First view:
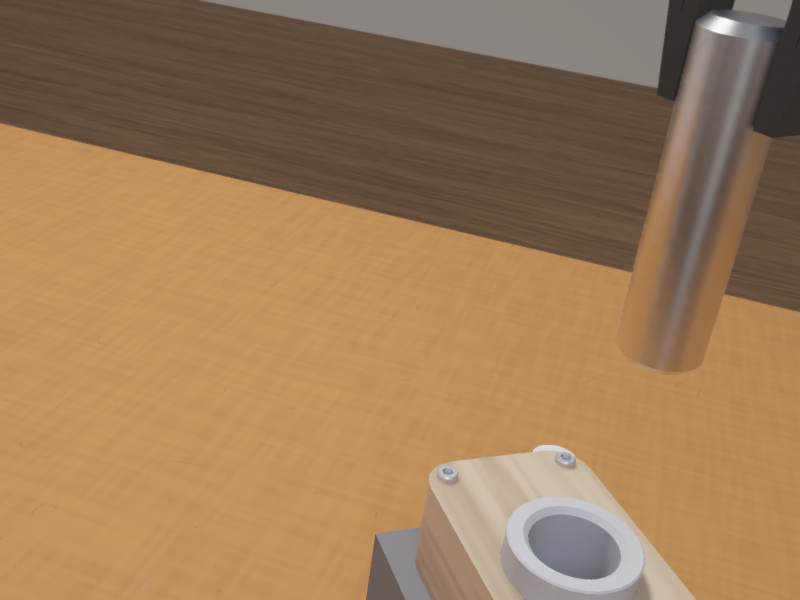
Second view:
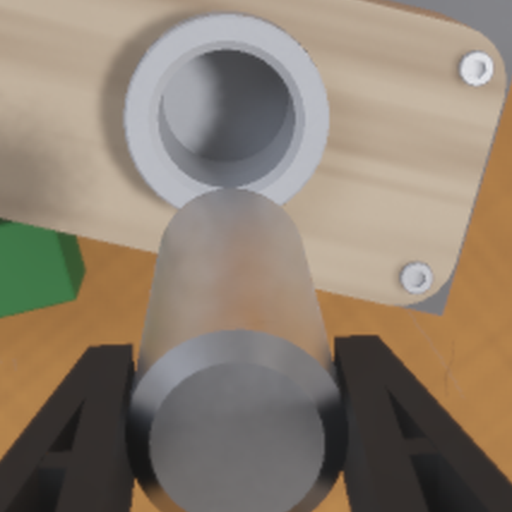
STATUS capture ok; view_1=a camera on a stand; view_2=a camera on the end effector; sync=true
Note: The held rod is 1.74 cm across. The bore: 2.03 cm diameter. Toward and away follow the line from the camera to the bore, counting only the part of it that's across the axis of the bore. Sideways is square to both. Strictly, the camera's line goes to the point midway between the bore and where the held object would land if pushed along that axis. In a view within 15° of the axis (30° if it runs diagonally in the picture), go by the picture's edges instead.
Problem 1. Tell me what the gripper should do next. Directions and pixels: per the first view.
Move the held rod 6 mm left and 8 mm towards the camera. Then slide it straight in.
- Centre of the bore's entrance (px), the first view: (575, 541)
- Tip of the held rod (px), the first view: (656, 356)
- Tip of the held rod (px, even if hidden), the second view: (231, 257)
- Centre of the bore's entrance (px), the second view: (226, 121)
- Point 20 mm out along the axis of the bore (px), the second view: (227, 143)
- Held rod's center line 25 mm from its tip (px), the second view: (232, 309)
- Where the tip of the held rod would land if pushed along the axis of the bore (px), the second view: (228, 187)
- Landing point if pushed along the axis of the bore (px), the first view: (607, 527)
